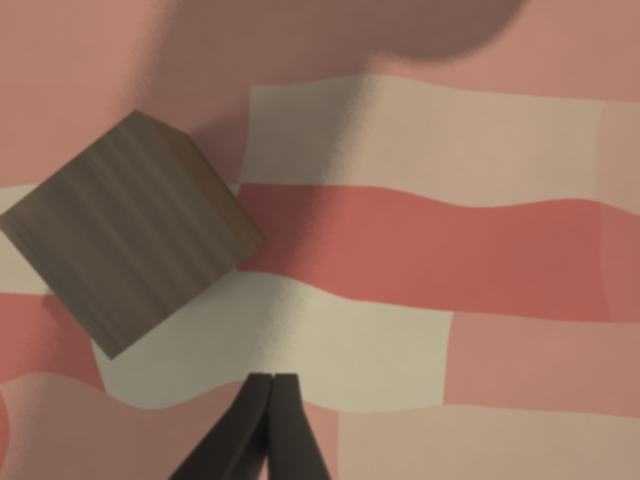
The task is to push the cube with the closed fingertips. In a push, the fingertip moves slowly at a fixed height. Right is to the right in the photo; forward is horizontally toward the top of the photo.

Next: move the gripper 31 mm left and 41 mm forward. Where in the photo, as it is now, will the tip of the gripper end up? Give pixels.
[169, 269]

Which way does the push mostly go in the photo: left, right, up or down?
up

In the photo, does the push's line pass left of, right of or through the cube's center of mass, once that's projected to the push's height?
Through it

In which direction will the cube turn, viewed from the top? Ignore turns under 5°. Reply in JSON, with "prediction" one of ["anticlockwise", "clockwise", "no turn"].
{"prediction": "no turn"}

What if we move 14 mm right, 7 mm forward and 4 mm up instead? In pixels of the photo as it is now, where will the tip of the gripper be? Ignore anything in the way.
[317, 380]
